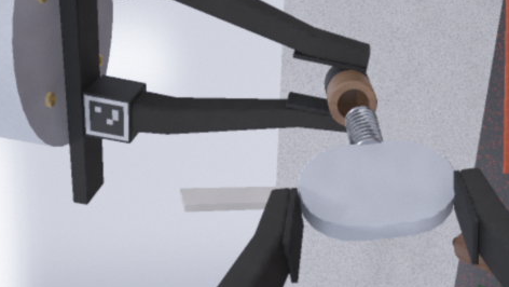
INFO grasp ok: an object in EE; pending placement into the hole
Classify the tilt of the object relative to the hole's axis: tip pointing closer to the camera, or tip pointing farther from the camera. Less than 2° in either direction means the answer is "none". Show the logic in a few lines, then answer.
If it were straight, the object would be seen about 24° from end-on
It's seen about 42° from end-on
Its back end leans 42 - 24 = 18° farther from the camera, so its tip points closer to the camera
=> closer

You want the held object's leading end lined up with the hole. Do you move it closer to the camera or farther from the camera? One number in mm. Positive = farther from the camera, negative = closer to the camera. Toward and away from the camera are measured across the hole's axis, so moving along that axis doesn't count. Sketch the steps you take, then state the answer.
Tip at (360, 118), hole at (353, 104)
Gap along the axis ≈ 24.0 mm
Pushed straight in, it lands at (351, 90)
Its miss has a component of 13.8 px closer to the camera
Scale that way ≈ 2.8 px/mm
Offset = 13.8 / 2.8 = 4.9 mm
=> 4.9
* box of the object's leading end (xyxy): [345, 105, 375, 130]
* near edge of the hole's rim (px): (348, 89)
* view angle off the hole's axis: 22°
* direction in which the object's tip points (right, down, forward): [-0.17, -0.77, 0.62]
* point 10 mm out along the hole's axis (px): (357, 115)
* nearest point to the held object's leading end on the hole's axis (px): (362, 133)
